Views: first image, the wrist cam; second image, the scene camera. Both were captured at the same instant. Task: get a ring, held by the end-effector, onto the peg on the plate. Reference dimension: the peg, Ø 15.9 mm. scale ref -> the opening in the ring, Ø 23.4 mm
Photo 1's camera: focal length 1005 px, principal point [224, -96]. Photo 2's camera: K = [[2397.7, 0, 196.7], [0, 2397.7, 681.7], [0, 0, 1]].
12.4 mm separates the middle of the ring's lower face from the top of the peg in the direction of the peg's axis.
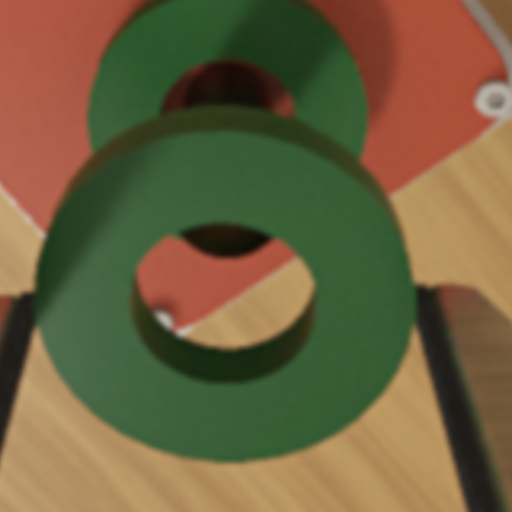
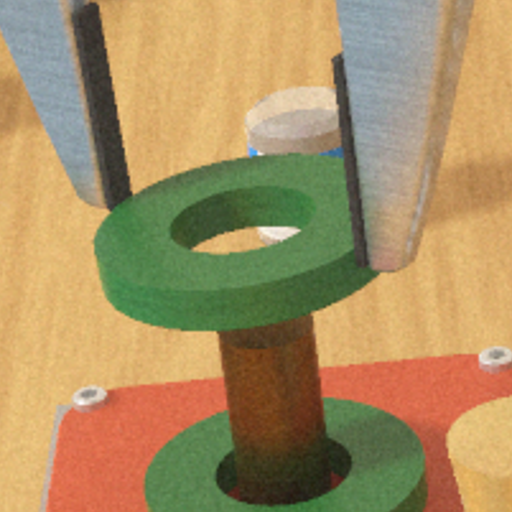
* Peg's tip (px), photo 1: [227, 210]
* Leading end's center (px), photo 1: [225, 270]
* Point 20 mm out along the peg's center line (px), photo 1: [228, 298]
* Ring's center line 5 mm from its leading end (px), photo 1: [223, 295]
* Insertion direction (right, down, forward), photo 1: [0.00, -0.24, 0.97]
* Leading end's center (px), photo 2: [249, 259]
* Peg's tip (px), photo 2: [265, 325]
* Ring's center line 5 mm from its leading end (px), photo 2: [244, 231]
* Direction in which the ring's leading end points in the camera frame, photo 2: [0.17, 0.80, 0.57]
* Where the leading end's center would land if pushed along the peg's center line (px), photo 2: [258, 328]
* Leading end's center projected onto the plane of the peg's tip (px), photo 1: [225, 219]

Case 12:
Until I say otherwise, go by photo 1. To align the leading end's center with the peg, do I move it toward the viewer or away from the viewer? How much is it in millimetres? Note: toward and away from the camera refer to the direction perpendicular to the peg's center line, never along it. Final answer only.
1.4 mm toward

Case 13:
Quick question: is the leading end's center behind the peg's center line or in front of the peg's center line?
Behind

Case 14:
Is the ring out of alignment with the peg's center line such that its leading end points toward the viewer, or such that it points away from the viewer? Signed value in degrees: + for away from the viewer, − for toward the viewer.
-1

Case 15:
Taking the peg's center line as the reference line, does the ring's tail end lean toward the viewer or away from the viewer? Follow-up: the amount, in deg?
1 deg away

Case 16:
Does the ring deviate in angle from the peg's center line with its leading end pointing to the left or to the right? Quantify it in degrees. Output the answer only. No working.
2 deg right

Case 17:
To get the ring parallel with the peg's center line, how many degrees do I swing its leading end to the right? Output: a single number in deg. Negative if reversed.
-2
